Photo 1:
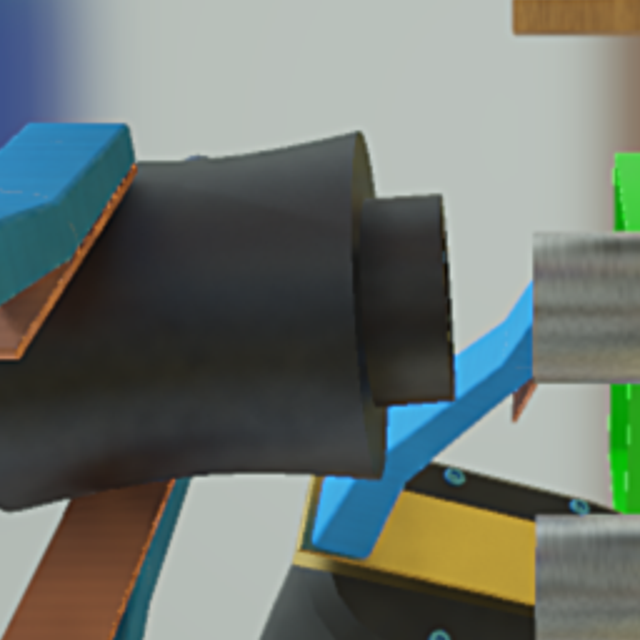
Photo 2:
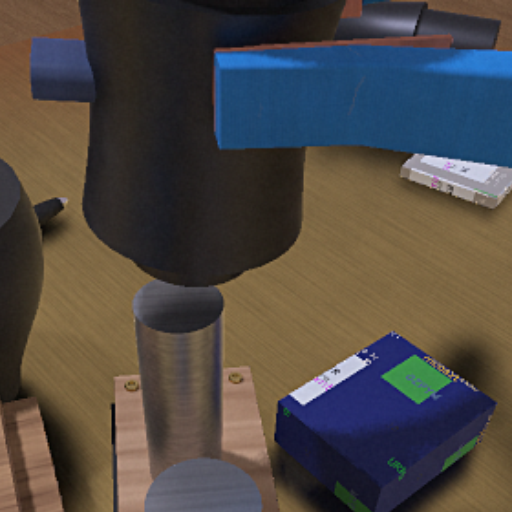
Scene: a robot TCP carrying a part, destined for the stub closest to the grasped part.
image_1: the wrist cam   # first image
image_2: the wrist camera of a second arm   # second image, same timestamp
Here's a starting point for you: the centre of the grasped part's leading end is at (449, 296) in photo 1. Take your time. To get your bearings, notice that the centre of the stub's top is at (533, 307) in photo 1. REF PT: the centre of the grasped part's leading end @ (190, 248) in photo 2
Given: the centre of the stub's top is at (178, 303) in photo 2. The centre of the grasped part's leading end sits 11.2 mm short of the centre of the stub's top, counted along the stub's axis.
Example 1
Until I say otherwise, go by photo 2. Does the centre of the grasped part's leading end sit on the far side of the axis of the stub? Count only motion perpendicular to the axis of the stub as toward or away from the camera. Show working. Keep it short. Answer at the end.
Photo 2: leading end at (190, 248), stub at (178, 303)
Photo 1: leading end at (449, 296), stub at (533, 307)
Let g be the gap along the axis, d the offset away from photo 2's camera, and s the offset to the right in photo 2
s ≈ 3.2 mm
In photo 2 it looks 11.8 mm out along the axis: 0.78 g + 0.62 d - 0.01 s = 11.8
In photo 1 it looks 11.3 mm out along the axis: 1.0 g + 0.01 d + 0.01 s = 11.3
Solving: g = 11.2 mm, d = 5.0 mm
Final answer: yes

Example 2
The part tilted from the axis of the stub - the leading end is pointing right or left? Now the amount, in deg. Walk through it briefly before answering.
Leading end at (190, 248)
30 mm back along its center line: (200, 114)
If it were straight, that would be at (186, 113)
The difference has a component of 14.1 px right
At about 5.3 px/mm, that's 14.1 / 5.3 = 2.7 mm
Its tail end leans asin(2.7 / 30) = 5° that way, so its leading end points left
Final answer: left, 5°
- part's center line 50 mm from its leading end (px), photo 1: (67, 325)
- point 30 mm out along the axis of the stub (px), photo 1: (317, 308)
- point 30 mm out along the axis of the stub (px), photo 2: (172, 181)
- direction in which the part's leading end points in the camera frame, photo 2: [-0.11, 0.64, 0.76]
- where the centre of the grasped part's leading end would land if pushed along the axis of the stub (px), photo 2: (191, 289)
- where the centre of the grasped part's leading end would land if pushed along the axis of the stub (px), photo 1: (532, 295)

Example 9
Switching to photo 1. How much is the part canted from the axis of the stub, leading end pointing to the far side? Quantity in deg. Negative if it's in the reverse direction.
3

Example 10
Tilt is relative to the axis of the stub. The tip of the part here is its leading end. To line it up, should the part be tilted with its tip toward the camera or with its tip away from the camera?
Tilt it 3° with its tip toward the camera.
